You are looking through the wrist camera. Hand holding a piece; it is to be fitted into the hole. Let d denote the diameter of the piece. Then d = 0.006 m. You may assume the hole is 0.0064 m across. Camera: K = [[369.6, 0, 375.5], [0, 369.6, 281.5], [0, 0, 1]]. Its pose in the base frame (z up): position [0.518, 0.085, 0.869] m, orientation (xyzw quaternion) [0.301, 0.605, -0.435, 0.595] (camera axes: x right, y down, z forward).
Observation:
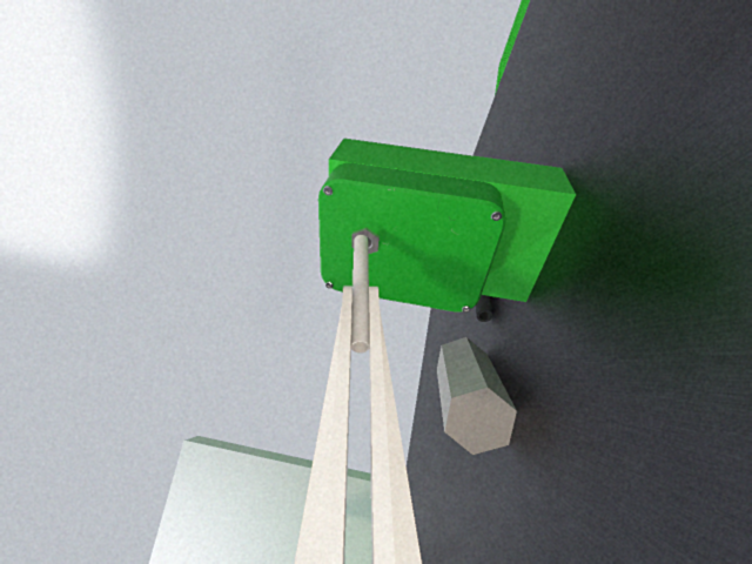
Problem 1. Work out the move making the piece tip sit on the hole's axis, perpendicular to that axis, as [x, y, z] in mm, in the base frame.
[9.2, -2.1, 0.3]

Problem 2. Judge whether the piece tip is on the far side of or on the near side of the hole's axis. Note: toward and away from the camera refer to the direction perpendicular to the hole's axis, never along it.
Near side

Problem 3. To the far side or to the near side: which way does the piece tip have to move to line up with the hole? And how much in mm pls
Far side, 9.3 mm

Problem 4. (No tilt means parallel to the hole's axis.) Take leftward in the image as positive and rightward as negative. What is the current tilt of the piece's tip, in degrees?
11°

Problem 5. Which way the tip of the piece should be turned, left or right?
It should be turned to the right.

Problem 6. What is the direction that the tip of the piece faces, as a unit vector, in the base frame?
[-0.22, -0.95, 0.20]

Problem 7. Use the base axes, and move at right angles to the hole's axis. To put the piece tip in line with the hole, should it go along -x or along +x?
+x

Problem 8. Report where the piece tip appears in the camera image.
[361, 240]

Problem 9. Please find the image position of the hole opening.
[365, 242]

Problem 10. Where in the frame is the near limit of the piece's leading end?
[363, 235]

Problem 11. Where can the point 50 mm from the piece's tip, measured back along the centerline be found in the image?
[360, 325]

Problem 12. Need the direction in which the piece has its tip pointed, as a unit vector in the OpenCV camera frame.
[-0.03, -0.65, 0.76]

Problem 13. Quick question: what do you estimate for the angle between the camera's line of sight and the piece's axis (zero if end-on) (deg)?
34 degrees

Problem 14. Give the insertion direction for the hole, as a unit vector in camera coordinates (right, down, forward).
[0.18, -0.63, 0.76]

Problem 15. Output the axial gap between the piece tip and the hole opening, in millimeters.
12.5 mm

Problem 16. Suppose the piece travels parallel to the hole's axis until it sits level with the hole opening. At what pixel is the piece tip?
[366, 226]

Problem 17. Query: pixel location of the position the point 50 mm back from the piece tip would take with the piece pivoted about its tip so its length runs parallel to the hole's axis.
[330, 321]

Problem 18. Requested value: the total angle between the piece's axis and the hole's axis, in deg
12 degrees
